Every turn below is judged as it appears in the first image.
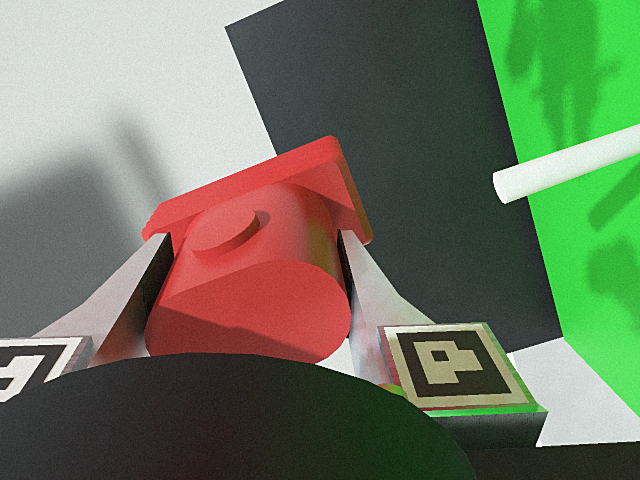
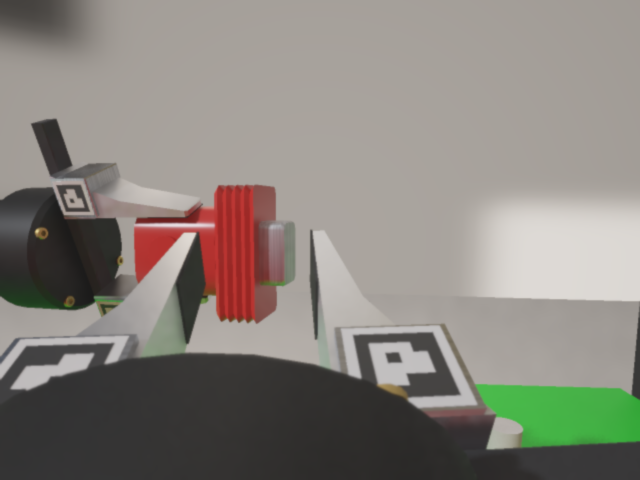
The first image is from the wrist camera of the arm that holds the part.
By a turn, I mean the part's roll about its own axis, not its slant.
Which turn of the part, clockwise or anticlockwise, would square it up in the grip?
Clockwise
